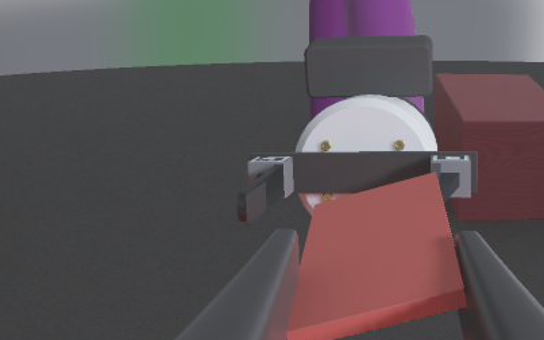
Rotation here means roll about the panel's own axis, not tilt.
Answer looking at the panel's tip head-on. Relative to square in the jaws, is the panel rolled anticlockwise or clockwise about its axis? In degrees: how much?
17° clockwise

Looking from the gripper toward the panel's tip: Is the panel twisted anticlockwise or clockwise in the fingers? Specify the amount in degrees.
17° anticlockwise
